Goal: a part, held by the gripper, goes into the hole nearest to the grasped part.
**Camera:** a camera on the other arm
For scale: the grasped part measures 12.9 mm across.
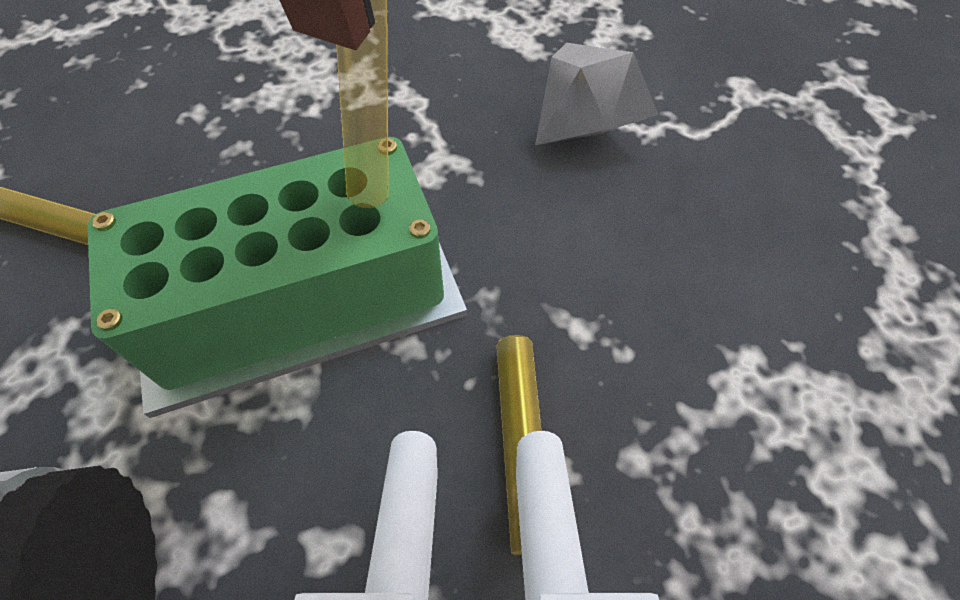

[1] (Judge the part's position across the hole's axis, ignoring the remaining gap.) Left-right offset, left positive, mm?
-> -4 mm
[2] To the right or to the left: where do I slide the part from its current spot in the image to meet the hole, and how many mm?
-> To the left, 4 mm
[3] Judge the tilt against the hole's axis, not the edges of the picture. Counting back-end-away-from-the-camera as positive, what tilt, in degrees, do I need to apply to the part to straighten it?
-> -11.6 degrees
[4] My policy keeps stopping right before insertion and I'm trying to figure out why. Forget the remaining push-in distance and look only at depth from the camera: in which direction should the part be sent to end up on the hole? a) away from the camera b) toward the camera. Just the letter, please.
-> b
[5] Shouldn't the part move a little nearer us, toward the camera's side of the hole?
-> Yes
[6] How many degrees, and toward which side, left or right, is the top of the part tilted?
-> 9.8 degrees, right
